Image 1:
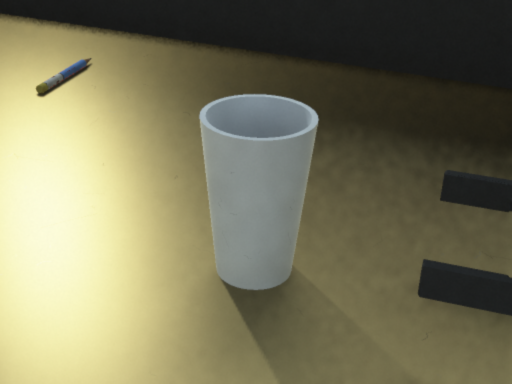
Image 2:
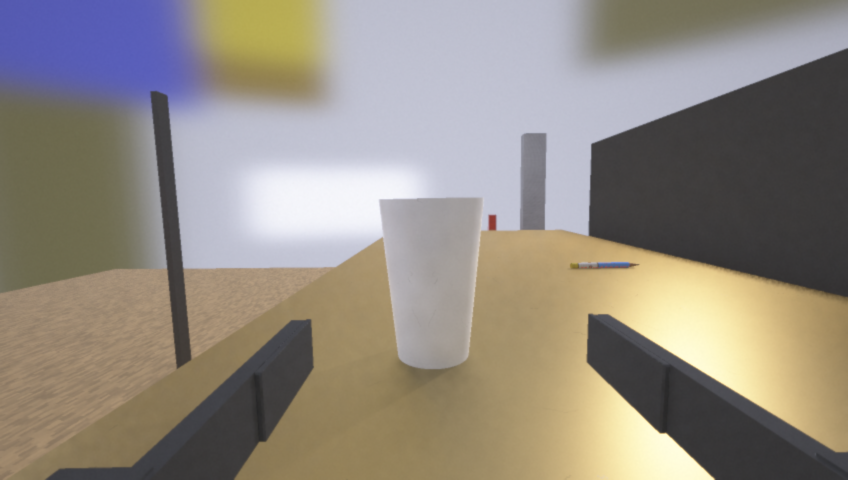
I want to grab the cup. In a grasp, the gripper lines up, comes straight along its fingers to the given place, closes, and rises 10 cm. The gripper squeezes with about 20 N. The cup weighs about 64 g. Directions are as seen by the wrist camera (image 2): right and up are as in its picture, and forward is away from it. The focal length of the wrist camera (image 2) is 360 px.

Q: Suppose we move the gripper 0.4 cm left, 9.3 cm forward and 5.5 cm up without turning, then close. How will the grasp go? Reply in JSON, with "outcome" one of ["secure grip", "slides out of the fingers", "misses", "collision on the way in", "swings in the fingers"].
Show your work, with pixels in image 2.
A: Open fingertips: (351, 215) and (514, 212)
Their height above the table: 9.6 cm
Way in: clear.
The fingers overlap it by 2.6 cm from their tips.
Width at the pads: 6.4 cm
Once gripped, the pads press on it about 20° from head-on.
Weight: about 64 g
Center of mass: (432, 279)
The pads can hold that.
Answer: {"outcome": "secure grip"}

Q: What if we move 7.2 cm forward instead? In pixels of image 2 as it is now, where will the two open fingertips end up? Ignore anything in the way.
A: (351, 307) and (530, 304)

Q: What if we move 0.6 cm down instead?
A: (312, 360) and (586, 355)
